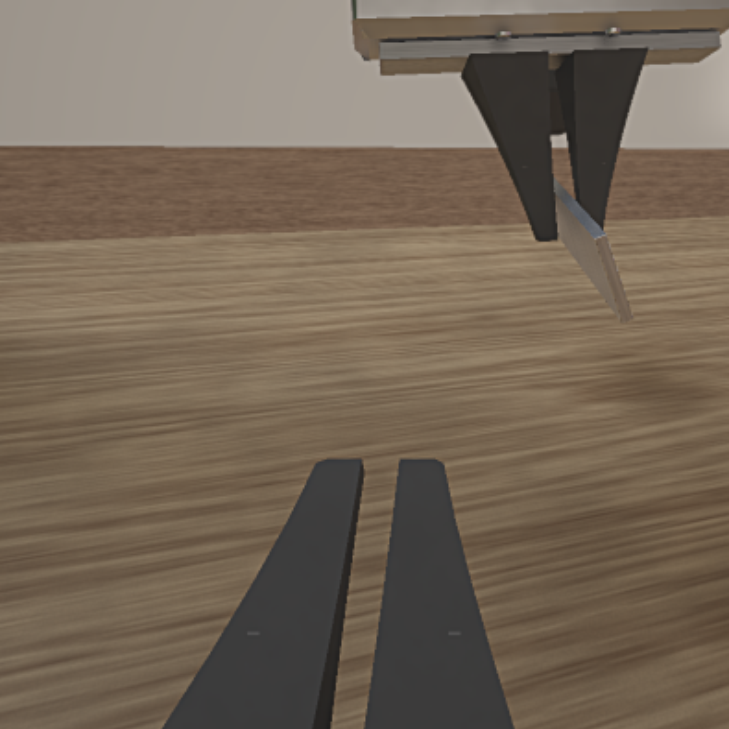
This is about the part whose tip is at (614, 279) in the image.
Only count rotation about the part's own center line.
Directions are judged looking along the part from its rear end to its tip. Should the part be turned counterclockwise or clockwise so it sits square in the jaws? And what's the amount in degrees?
counterclockwise, 18°
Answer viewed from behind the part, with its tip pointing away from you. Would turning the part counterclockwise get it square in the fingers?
yes
